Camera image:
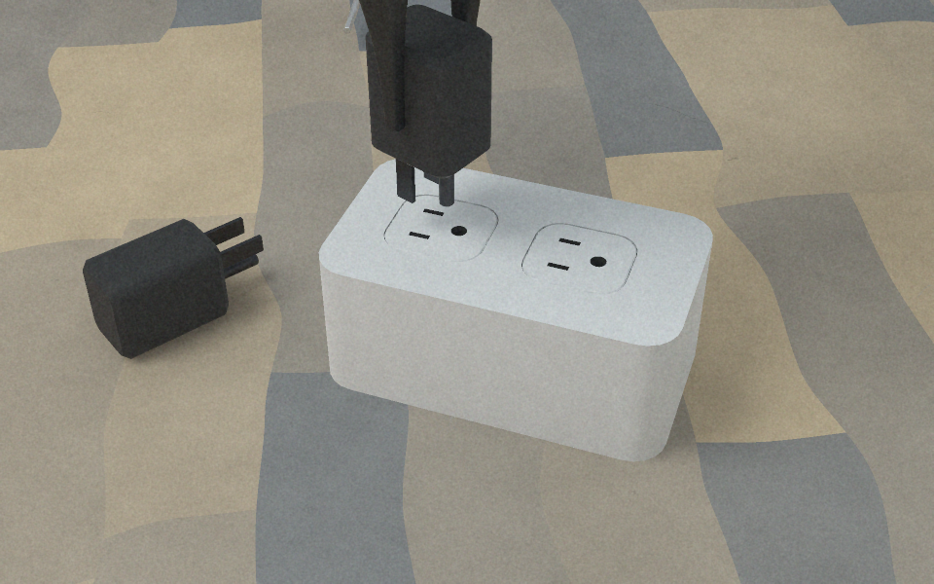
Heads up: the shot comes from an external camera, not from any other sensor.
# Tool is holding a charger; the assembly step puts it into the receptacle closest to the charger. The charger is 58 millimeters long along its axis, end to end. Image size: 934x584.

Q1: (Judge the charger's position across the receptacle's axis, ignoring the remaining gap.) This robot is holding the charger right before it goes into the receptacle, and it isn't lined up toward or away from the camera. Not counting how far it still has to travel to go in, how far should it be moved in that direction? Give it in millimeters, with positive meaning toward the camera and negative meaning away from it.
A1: +1.1 mm

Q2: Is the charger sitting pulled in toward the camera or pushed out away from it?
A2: Pushed out away from the camera, 1.1 mm.

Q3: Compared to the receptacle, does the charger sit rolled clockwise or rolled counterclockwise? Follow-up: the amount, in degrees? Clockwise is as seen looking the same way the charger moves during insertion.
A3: 19.1 degrees clockwise

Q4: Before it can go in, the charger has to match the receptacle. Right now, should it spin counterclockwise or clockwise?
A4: counterclockwise

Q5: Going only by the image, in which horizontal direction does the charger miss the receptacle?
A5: Leftward

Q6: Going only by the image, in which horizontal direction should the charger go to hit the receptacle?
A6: Rightward

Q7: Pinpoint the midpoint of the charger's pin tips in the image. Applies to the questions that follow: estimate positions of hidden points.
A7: [432, 196]

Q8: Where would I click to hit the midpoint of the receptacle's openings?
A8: [441, 227]

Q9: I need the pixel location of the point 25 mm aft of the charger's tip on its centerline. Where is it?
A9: [430, 129]

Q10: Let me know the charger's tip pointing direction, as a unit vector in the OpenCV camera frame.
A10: [0.00, 0.76, 0.65]

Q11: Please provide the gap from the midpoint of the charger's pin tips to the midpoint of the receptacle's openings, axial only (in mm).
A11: 11.4

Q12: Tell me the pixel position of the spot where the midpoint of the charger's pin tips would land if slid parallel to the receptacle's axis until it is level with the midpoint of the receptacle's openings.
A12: [432, 225]
